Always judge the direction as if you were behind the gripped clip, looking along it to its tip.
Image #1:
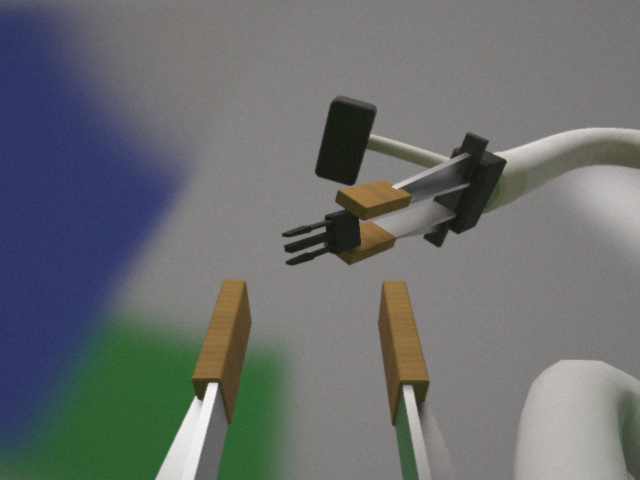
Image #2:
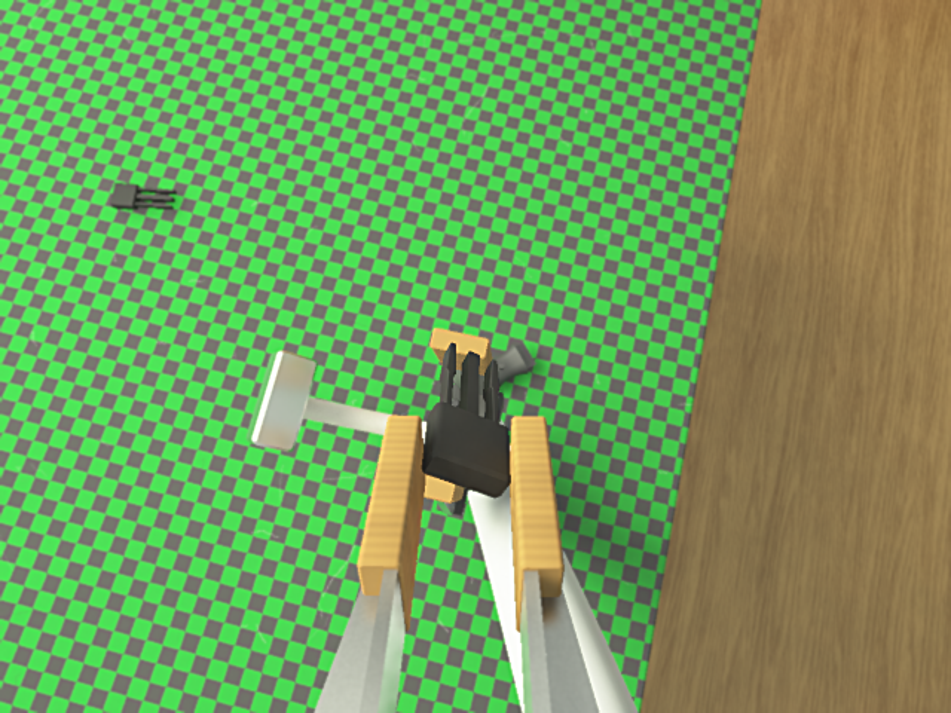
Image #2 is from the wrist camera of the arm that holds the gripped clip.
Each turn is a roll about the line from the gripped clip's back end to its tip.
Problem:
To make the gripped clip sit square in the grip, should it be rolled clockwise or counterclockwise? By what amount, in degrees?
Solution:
Counterclockwise, 26°
